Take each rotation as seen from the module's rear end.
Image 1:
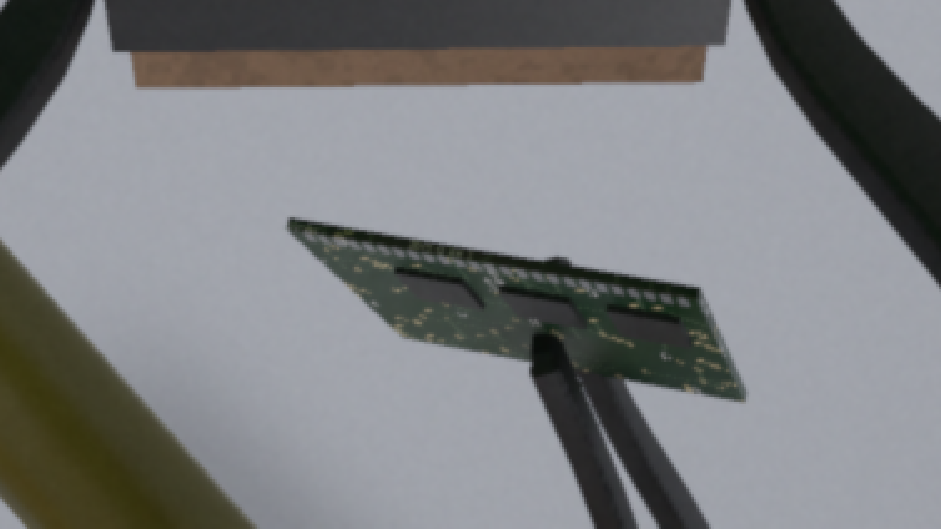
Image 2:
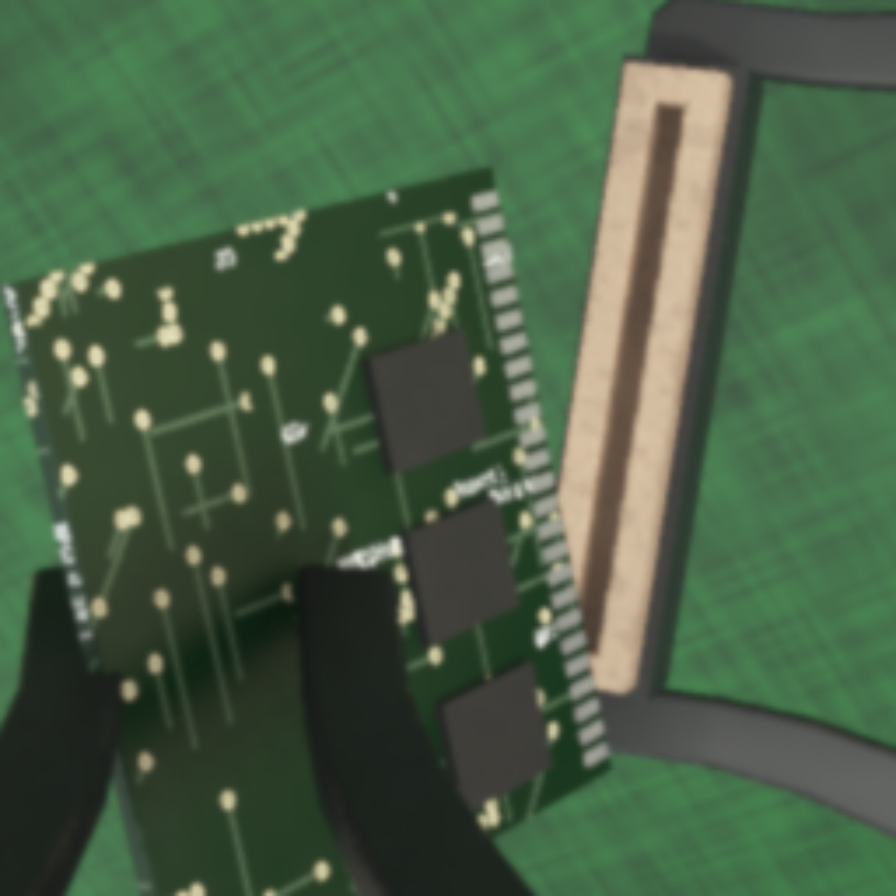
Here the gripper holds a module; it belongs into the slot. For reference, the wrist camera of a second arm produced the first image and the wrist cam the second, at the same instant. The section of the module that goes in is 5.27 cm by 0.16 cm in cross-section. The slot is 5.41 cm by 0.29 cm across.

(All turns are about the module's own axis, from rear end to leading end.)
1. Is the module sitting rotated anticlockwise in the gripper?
yes
